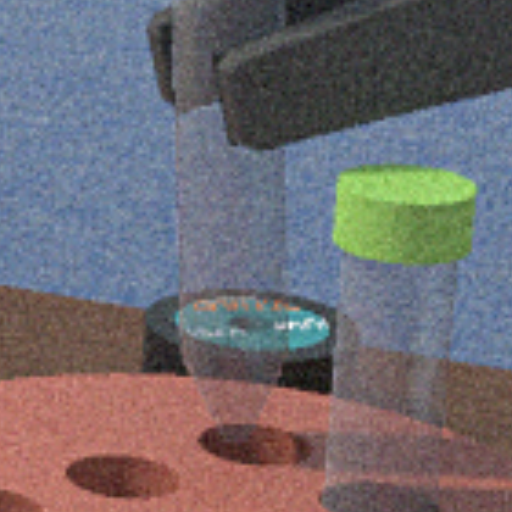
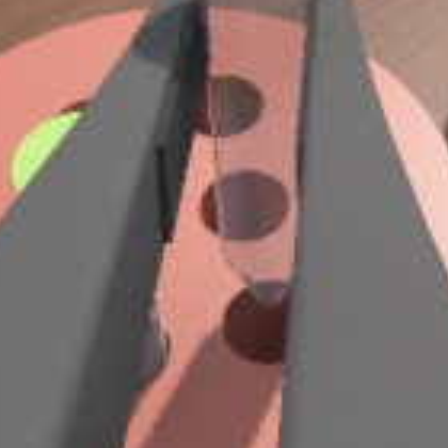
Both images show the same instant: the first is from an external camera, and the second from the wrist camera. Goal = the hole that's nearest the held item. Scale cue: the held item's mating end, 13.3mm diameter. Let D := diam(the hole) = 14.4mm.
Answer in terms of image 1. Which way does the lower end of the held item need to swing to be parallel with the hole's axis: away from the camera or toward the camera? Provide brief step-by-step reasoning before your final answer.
Lower end at (235, 437)
50 mm back along its center line: (229, 72)
If it were straight, that would be at (262, 69)
The difference has a component of 3.4 px toward the camera
At about 2.15 px/mm, that's 3.4 / 2.15 = 1.6 mm
Its back end leans asin(1.6 / 50) = 2° that way, so its lower end points away from the camera
Final answer: Toward
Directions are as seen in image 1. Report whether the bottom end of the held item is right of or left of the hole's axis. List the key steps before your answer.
Lower end at (235, 437), hole at (255, 444)
Gap along the axis ≈ 1.4 mm
Pushed straight in, it lands at (234, 447)
Its miss has a component of 20.1 px left
Scale that way ≈ 8.02 px/mm
Offset = 20.1 / 8.02 = 2.5 mm
Final answer: Left
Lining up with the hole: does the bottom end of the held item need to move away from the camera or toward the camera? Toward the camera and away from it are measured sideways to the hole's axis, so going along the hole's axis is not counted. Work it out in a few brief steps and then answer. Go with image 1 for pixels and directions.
Image 1: lower end at (235, 437), hole at (255, 444)
Image 2: lower end at (270, 297), hole at (270, 321)
Let g be the gap along the axis, d the offset away from image 1's camera, and s the offset to the right in image 1
s ≈ -2.5 mm
In image 1 it looks 0.7 mm out along the axis: 0.93 g + 0.37 d = 0.7
In image 2 it looks 0.2 mm across the axis (right is positive): 0.8 d - 0.6 s = 0.2
Solving: g = 1.4 mm, d = -1.6 mm
Final answer: Away
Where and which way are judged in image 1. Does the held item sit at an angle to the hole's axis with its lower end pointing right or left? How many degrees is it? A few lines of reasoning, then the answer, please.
Lower end at (235, 437)
50 mm back along its center line: (229, 72)
If it were straight, that would be at (262, 69)
The difference has a component of 32.4 px left
At about 8.29 px/mm, that's 32.4 / 8.29 = 3.9 mm
Its back end leans asin(3.9 / 50) = 4° that way, so its lower end points right
Final answer: Right, 4 degrees
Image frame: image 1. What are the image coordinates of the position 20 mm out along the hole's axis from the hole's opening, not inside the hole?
(265, 300)
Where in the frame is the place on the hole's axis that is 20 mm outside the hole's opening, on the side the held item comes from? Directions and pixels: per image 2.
(263, 236)
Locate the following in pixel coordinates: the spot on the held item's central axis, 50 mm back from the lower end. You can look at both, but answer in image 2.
(256, 35)
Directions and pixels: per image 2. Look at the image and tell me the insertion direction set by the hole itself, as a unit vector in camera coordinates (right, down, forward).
[0.00, 0.75, 0.66]
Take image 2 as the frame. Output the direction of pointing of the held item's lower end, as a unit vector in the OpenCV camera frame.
[-0.01, 0.81, 0.59]
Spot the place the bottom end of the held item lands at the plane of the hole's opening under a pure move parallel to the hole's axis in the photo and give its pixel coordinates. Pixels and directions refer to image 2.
(270, 303)
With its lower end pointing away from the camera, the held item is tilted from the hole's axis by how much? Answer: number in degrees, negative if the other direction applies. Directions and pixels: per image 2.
-5
